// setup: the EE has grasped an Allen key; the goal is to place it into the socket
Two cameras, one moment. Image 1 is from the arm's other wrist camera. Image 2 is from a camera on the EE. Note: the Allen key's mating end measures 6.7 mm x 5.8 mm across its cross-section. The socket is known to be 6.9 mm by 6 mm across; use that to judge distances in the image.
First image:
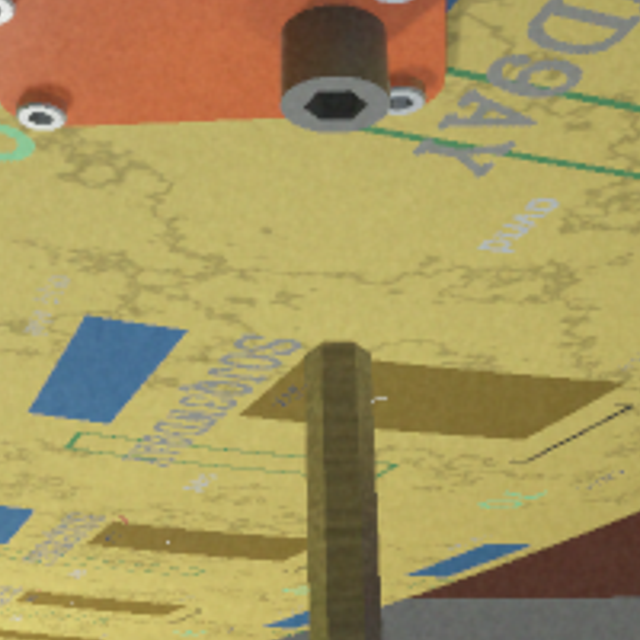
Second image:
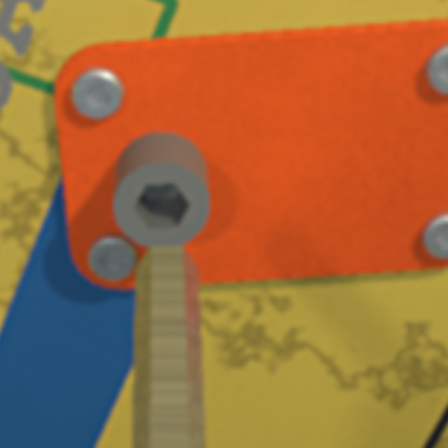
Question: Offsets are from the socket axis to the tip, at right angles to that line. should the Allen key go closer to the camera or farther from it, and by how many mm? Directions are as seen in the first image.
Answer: closer to the camera, 6 mm
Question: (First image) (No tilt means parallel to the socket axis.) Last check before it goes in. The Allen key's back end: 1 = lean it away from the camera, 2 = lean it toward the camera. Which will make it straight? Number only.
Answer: 1
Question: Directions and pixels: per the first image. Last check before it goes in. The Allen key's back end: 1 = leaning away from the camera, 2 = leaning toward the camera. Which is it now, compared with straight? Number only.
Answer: 2
